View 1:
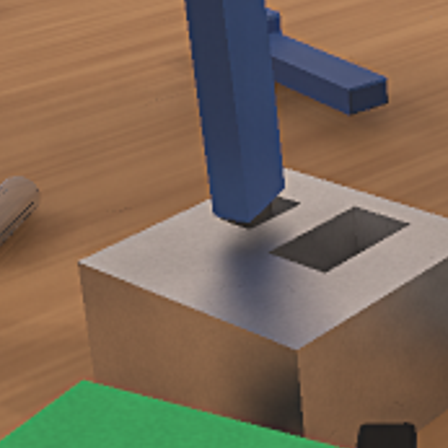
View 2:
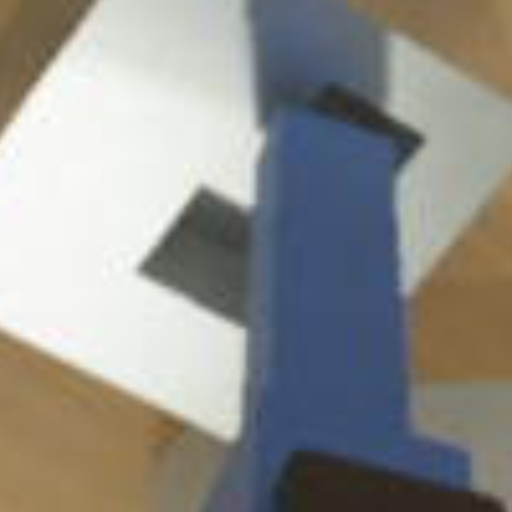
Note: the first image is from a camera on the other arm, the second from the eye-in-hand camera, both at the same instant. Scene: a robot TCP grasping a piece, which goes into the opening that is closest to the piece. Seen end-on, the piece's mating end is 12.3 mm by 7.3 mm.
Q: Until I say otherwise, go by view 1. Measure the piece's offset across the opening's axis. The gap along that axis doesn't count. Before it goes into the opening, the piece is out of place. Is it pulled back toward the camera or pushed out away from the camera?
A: Pulled back
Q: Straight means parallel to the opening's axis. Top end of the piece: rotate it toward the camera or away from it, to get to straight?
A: Away
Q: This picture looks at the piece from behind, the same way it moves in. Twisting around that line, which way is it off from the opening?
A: Counterclockwise.
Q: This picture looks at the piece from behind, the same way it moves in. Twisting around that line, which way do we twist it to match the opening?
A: Clockwise.
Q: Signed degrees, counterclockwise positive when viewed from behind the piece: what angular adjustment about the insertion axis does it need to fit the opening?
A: -15
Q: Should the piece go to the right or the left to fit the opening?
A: It should go to the right.
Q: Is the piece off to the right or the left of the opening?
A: It's off to the left.
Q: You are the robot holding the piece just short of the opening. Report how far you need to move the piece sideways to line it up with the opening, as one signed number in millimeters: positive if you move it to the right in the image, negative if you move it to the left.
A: +1.7 mm
